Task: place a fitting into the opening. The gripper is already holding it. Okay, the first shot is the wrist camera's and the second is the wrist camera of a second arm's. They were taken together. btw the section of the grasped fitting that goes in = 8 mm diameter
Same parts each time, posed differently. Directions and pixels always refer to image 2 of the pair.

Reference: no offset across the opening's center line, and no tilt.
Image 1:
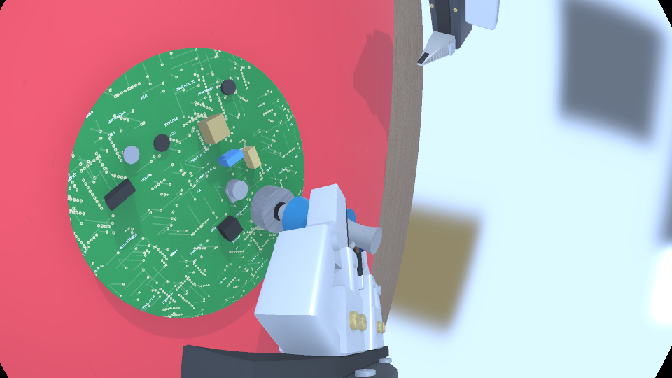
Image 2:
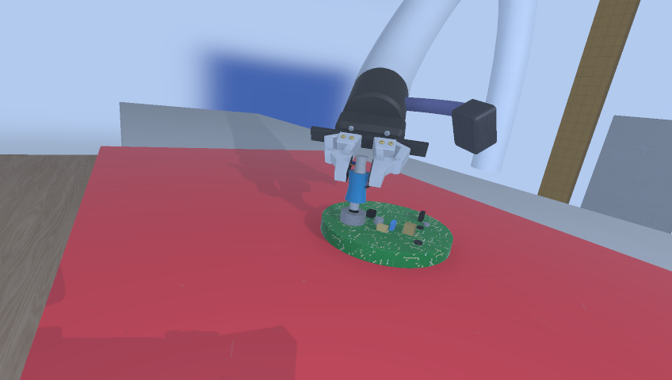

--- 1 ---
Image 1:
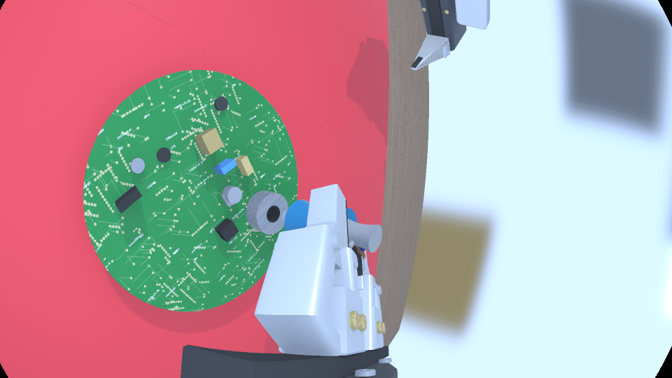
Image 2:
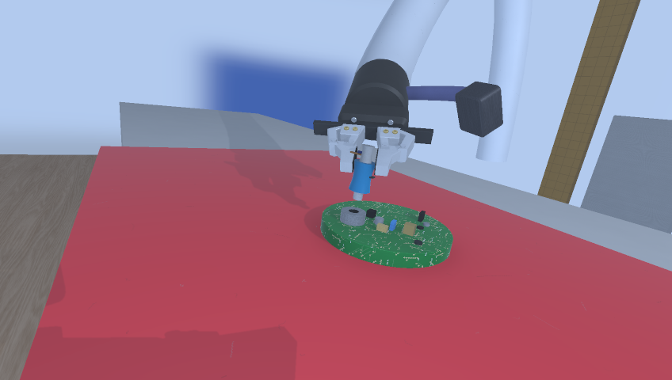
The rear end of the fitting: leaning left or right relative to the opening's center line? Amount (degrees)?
right, 3.4°

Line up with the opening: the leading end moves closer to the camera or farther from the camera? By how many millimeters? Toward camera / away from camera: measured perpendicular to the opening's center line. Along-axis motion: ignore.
farther, 0.6 mm
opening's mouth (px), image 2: (353, 211)
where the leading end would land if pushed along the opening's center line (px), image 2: (355, 211)
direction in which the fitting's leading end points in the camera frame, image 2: [-0.18, 0.94, 0.29]
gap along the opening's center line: 11.4 mm

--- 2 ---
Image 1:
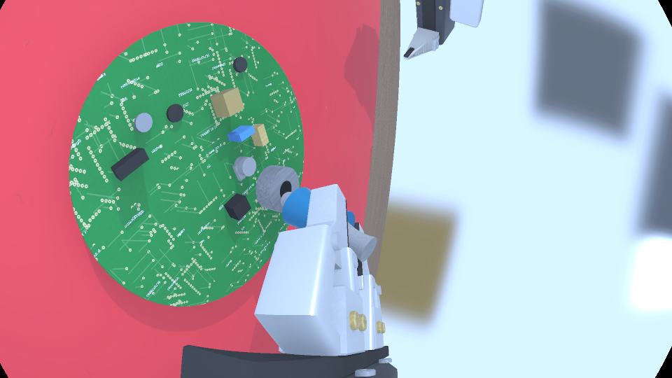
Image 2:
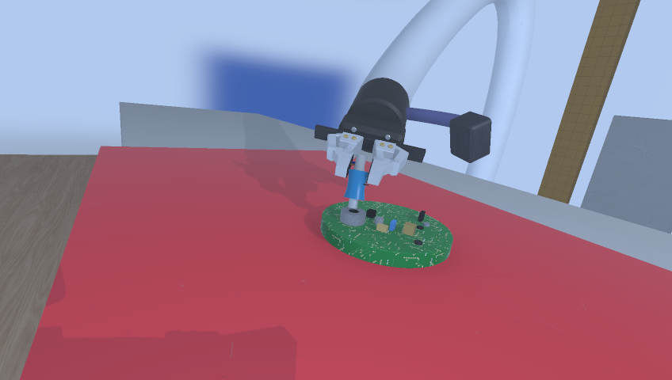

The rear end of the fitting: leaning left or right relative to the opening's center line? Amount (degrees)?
right, 1.6°

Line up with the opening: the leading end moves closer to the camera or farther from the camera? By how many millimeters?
closer, 3.6 mm
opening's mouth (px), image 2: (353, 211)
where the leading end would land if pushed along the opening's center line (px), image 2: (352, 209)
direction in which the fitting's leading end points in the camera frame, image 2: [-0.17, 0.99, 0.01]
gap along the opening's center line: 1.3 mm

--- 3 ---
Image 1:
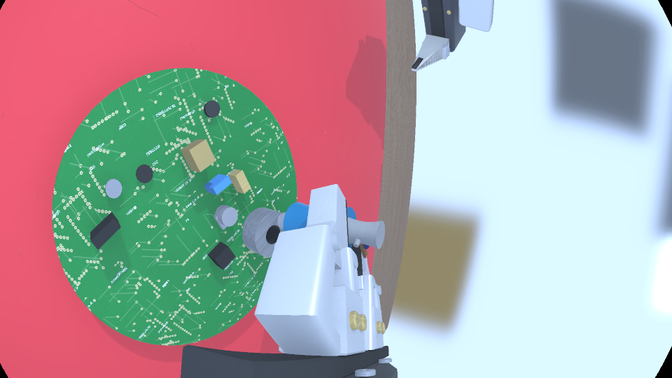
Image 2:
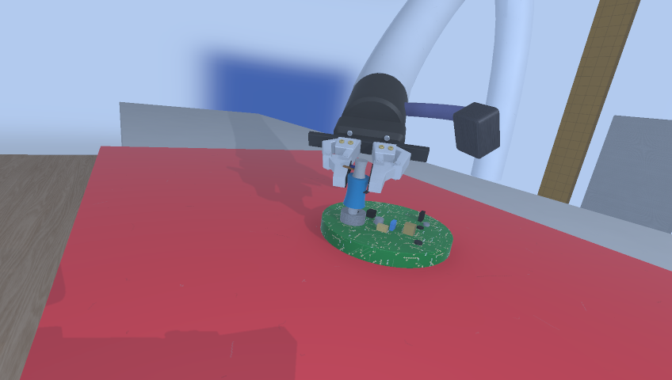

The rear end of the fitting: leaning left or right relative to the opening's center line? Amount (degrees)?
right, 1.0°

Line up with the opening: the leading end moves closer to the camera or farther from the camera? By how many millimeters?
farther, 7.9 mm
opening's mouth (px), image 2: (353, 211)
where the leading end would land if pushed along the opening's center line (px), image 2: (352, 214)
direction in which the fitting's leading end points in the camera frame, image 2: [-0.13, 0.92, 0.37]
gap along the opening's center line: 0.9 mm

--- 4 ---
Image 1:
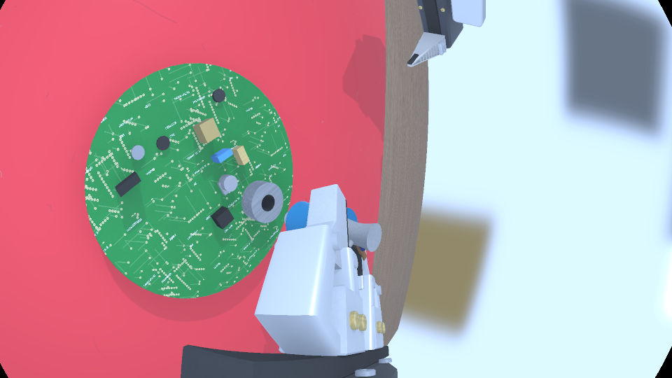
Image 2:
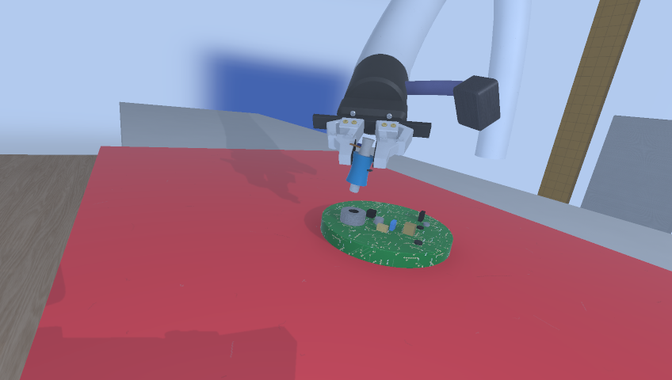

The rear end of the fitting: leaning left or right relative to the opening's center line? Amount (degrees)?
right, 7.3°

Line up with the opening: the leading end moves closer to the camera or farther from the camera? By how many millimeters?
closer, 3.6 mm
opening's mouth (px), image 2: (353, 211)
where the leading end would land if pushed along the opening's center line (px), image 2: (351, 209)
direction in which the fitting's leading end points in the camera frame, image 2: [-0.25, 0.92, 0.29]
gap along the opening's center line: 16.8 mm

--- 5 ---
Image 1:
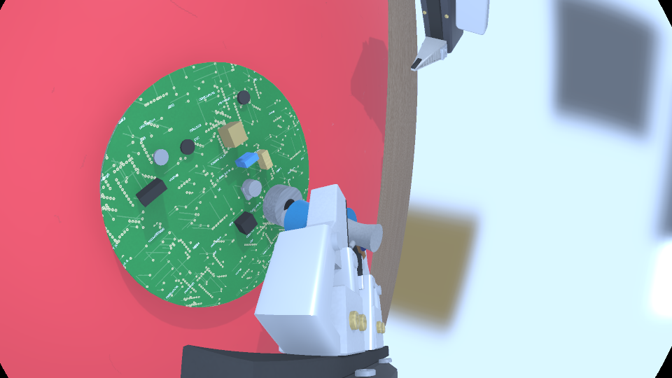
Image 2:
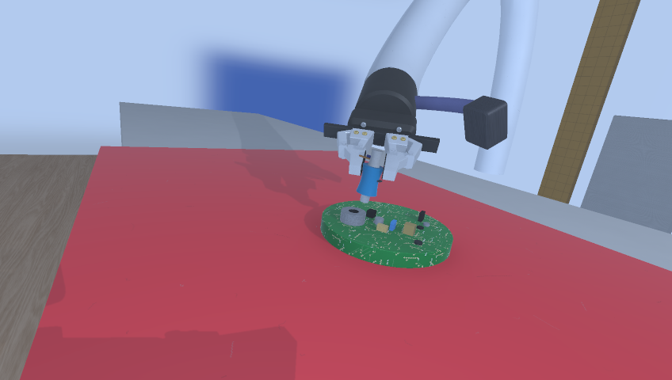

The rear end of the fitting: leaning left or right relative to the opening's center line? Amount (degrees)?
right, 5.6°

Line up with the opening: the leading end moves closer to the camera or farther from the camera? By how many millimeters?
closer, 7.7 mm
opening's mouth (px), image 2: (353, 211)
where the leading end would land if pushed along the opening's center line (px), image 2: (362, 209)
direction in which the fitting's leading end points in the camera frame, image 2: [-0.22, 0.93, 0.29]
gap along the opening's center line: 7.6 mm
